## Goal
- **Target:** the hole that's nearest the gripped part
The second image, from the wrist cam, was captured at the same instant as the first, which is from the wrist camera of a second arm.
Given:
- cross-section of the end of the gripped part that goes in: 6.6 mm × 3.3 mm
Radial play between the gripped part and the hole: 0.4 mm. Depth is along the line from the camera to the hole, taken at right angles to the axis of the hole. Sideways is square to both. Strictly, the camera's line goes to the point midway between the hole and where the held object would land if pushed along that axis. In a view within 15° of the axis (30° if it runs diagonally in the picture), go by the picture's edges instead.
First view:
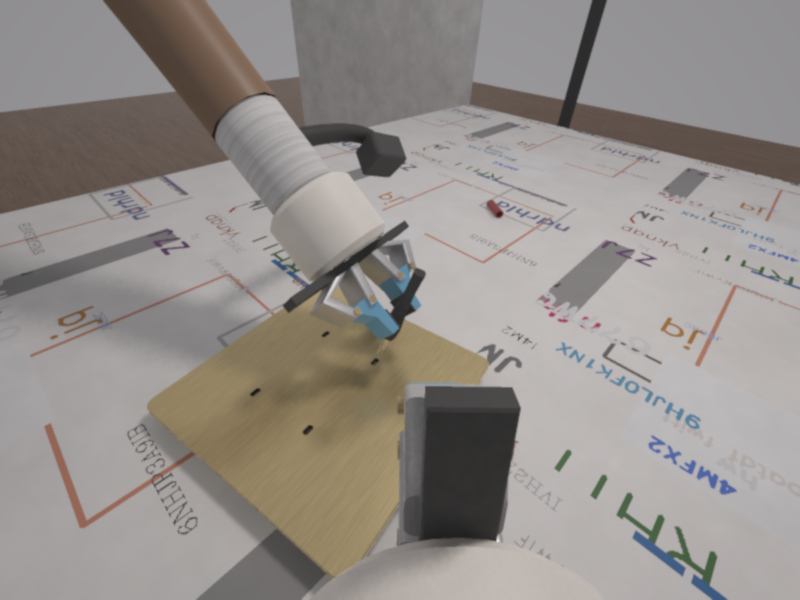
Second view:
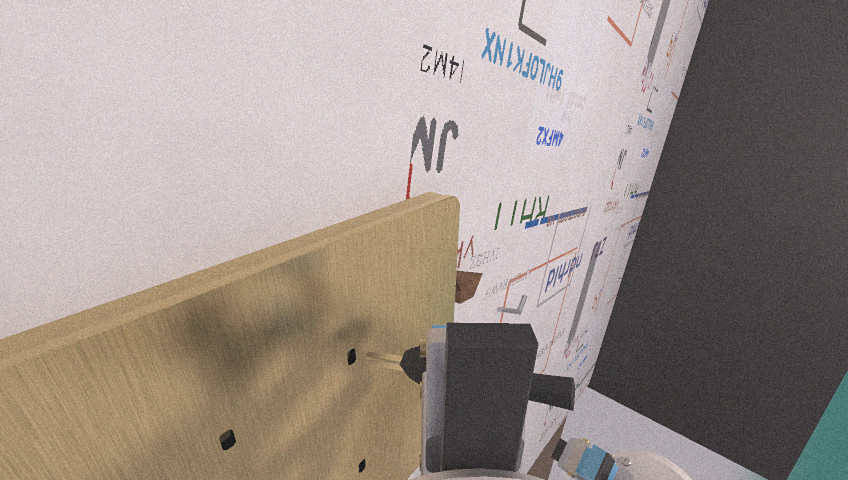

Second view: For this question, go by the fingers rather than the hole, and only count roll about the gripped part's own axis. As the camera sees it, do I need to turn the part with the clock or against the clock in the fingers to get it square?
with

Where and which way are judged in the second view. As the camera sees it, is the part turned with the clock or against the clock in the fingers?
against

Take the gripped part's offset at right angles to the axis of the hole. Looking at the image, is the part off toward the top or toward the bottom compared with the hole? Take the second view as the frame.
It's off toward the top of the image.

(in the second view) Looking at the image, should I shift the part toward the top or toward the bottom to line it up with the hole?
Shift it toward the bottom of the image.

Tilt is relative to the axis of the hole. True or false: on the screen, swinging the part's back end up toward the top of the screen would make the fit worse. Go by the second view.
True

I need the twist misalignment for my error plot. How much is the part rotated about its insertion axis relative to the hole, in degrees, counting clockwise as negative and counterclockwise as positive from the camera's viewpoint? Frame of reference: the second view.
24°
